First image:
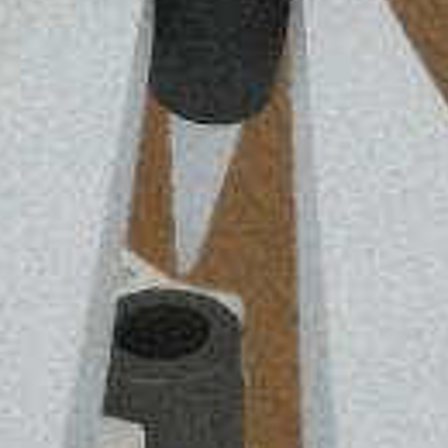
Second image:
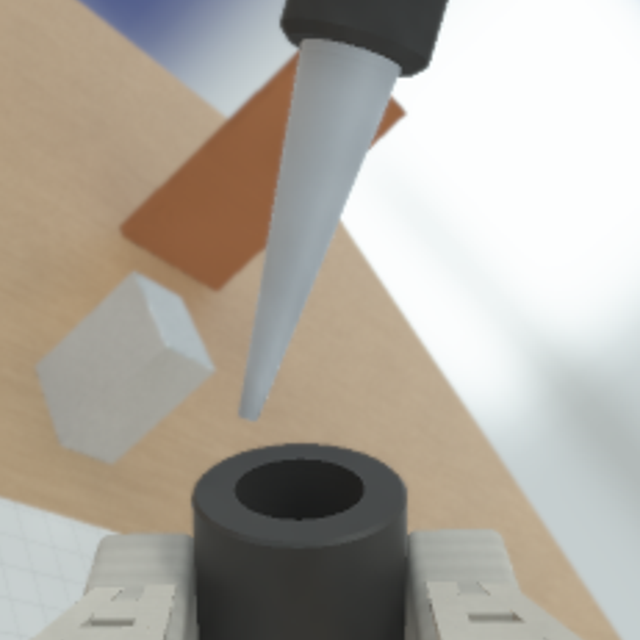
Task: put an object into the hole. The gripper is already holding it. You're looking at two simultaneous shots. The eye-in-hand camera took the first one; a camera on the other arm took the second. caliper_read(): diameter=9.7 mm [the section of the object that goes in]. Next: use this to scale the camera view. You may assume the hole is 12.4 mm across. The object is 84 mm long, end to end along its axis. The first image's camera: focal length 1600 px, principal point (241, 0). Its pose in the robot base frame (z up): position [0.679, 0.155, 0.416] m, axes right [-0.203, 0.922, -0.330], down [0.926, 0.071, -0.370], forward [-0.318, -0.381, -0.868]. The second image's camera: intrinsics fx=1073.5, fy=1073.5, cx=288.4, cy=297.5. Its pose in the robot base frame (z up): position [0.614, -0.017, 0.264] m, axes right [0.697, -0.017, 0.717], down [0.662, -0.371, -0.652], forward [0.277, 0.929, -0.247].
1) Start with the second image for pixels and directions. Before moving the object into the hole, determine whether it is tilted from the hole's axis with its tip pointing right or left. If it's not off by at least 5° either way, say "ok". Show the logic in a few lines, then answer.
Tip at (247, 418)
30 mm back along its center line: (335, 110)
If it were straight, that would be at (238, 97)
The difference has a component of 99.0 px right
At about 11.15 px/mm, that's 99.0 / 11.15 = 8.9 mm
Its rear end leans asin(8.9 / 30) = 17° that way, so its tip points left
=> Left
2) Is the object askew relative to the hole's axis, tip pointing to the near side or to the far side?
Near side
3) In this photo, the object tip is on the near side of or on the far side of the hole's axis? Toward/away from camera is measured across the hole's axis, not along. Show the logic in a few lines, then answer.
The second image: tip at (247, 418), hole at (299, 487)
The first image: tip at (185, 268), hole at (162, 331)
Let g be the gap along the axis, d the offset away from the second image's camera, and s the offset to the right in the second image
s ≈ -4.8 mm
In the second image it looks 6.5 mm out along the axis: 0.89 g + 0.46 d + 0.01 s = 6.5
In the first image it looks 3.2 mm across the axis (right is positive): 0.9 d - 0.43 s = 3.2
Solving: g = 6.7 mm, d = 1.3 mm
=> Far side
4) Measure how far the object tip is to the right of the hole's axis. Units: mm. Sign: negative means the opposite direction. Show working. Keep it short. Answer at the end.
Tip at (247, 418), hole at (299, 487)
Gap along the axis ≈ 6.8 mm
Pushed straight in, it lands at (249, 483)
Its miss has a component of 50.0 px left
Scale that way ≈ 10.44 px/mm
Offset = 50.0 / 10.44 = 4.8 mm
=> -4.8
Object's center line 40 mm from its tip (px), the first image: (215, 53)
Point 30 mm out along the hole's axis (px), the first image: (154, 120)
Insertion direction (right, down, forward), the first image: [0.01, 0.92, 0.39]
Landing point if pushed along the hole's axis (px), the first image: (186, 313)
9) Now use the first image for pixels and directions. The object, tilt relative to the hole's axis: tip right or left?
Left
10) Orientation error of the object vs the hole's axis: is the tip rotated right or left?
Left
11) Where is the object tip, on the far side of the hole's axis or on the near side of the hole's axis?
Far side
